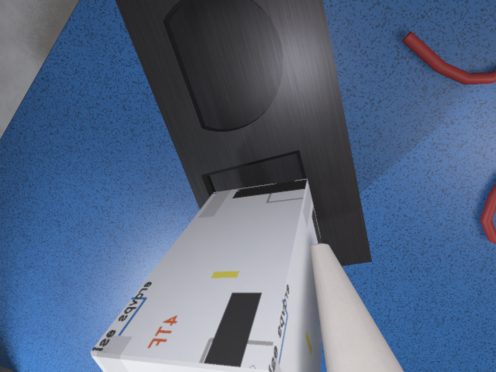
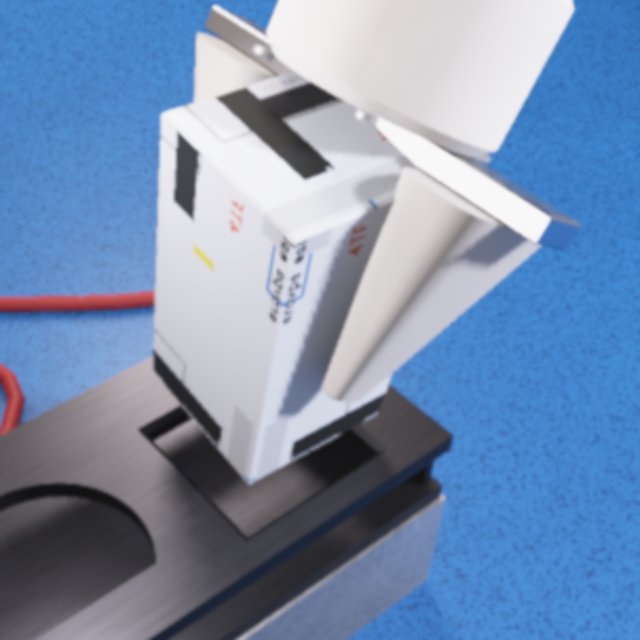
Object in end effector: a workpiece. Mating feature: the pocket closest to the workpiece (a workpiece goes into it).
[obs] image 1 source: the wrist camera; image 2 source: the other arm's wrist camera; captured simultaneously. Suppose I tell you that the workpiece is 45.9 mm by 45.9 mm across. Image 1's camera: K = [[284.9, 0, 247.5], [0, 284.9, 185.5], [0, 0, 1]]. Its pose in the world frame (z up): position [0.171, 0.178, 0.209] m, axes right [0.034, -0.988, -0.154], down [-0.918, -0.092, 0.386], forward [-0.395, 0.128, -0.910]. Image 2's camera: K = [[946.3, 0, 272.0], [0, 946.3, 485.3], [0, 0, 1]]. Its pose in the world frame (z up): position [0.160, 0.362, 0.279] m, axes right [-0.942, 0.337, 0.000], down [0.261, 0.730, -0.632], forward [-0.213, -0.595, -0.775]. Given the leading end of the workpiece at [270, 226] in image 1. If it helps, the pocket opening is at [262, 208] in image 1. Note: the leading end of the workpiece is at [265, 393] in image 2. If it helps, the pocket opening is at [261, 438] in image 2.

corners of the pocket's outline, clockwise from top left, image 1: [205, 177], [296, 154], [317, 238], [234, 252]
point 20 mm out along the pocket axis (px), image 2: [261, 389]
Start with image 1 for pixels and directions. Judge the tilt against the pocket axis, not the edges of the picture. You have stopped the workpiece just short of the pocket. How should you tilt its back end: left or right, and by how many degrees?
Right, 6°
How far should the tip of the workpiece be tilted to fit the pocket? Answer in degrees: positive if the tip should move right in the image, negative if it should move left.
-6°
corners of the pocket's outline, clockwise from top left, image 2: [145, 429], [273, 358], [379, 448], [247, 533]
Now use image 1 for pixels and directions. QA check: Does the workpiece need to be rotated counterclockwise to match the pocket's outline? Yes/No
Yes
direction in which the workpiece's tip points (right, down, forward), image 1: [0.27, -0.46, 0.85]
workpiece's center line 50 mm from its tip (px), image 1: [241, 310]
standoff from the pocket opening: 12.2 mm
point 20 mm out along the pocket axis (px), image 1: [257, 227]
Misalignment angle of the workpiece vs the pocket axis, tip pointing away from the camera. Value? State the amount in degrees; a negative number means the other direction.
-6
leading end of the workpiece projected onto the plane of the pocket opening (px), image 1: [272, 214]
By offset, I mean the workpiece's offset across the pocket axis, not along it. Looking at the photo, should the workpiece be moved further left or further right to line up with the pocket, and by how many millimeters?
Further left, 5.7 mm
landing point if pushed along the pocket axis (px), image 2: [265, 423]
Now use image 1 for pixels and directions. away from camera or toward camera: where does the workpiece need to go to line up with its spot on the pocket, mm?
toward camera, 2.5 mm
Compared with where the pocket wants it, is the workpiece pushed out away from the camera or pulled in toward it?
Pushed out
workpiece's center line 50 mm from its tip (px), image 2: [290, 259]
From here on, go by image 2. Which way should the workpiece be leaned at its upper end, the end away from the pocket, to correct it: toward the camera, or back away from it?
Back away from it
